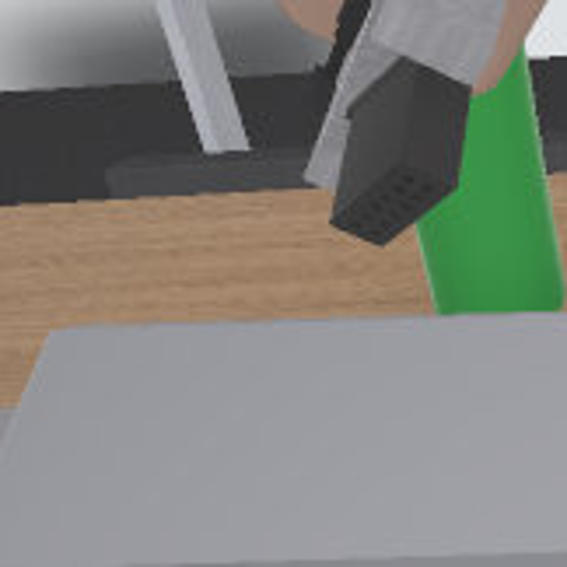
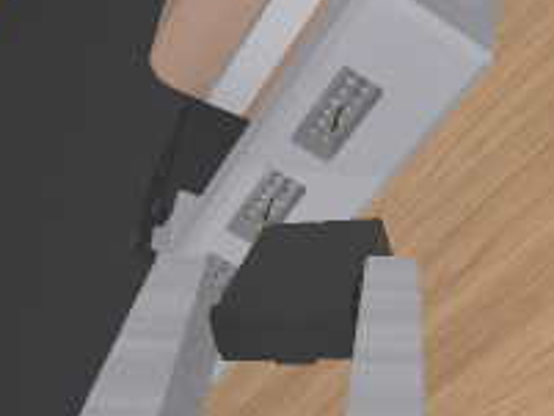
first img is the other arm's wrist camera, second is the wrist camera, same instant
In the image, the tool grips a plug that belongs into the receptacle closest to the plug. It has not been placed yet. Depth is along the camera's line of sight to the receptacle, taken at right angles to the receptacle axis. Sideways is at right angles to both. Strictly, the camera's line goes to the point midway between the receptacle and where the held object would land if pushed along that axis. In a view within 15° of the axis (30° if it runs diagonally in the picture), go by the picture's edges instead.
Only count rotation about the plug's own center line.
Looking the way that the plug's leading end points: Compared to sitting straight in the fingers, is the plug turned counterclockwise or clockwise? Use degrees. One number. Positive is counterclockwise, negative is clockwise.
11.0

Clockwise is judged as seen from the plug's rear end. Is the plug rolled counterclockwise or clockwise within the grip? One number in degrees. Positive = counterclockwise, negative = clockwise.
11.0
